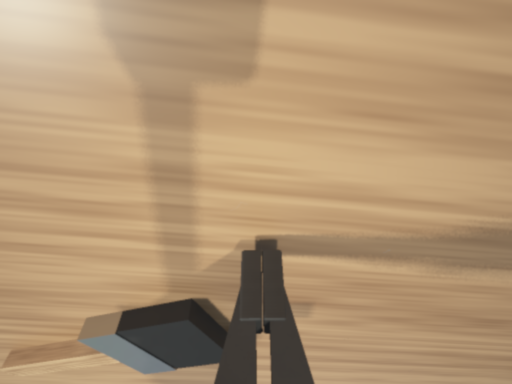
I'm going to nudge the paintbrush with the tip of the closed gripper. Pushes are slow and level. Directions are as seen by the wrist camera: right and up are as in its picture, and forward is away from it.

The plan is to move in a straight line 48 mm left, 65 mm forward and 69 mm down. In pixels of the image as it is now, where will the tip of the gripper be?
(184, 344)

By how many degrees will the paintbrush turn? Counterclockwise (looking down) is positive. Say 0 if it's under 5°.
-15

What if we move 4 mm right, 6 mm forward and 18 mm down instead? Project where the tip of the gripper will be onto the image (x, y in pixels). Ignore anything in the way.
(271, 297)

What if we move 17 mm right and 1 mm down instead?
(301, 261)

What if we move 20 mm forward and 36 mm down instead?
(260, 323)

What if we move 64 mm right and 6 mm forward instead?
(406, 255)
